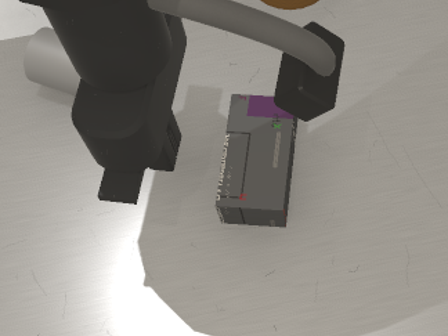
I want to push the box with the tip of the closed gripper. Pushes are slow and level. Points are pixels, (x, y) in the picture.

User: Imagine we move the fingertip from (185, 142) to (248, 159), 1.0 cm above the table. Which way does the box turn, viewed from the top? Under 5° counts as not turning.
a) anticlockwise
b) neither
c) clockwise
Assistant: b
